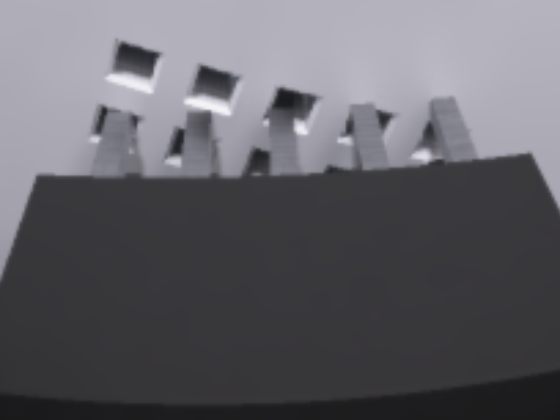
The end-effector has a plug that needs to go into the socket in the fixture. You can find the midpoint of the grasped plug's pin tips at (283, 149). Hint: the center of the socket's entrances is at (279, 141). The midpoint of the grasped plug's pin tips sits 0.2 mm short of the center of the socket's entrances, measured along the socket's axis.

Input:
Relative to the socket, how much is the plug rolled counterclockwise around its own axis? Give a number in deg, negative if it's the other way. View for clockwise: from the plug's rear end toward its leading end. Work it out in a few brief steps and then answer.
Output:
Across its leading end, its midline runs from (114, 151) to (451, 137)
Matched to the socket, that would run from (117, 104) to (439, 182)
So it's rolled about 20° counterclockwise
So: +20

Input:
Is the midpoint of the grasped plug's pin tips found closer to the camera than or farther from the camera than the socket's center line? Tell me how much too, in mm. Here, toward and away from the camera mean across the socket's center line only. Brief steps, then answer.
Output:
Leading end at (283, 149), socket at (279, 141)
Gap along the axis ≈ 0.2 mm
Pushed straight in, it lands at (283, 148)
Its miss has a component of 7.7 px farther from the camera
Scale that way ≈ 7.75 px/mm
Offset = 7.7 / 7.75 = 1.0 mm
So: 1.0 mm farther
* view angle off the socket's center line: 36°
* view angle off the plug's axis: 37°
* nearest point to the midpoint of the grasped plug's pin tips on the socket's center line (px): (279, 142)
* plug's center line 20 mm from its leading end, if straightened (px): (292, 288)
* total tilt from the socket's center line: 0°
